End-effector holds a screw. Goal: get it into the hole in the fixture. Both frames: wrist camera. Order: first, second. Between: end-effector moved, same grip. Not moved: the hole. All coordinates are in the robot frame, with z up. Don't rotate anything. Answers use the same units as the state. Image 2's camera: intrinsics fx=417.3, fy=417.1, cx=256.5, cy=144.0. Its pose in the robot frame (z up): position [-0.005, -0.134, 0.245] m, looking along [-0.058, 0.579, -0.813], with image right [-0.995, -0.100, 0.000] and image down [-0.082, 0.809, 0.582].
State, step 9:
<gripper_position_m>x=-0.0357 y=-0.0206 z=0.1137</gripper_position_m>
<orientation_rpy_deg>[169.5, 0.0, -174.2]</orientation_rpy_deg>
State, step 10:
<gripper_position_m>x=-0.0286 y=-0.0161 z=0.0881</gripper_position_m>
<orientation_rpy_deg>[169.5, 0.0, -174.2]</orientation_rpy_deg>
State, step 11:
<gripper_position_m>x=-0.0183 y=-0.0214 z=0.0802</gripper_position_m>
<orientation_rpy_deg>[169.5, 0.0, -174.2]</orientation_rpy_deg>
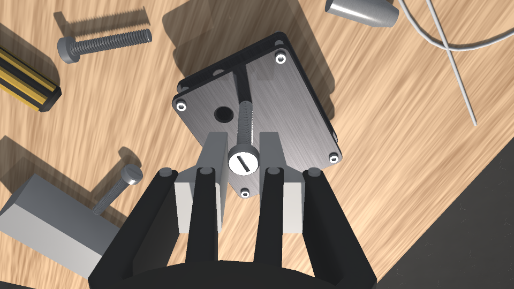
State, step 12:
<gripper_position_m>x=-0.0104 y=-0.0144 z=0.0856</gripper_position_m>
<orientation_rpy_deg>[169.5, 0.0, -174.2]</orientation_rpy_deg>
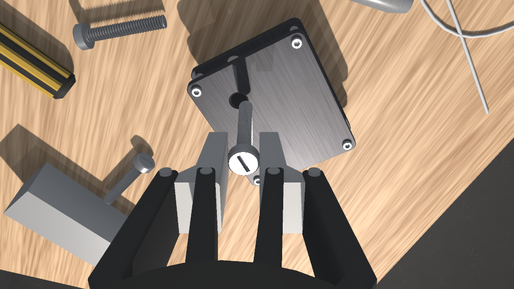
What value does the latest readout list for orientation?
[169.5, 0.0, -174.2]
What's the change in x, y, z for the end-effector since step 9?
x=0.0253 y=0.0062 z=-0.0281
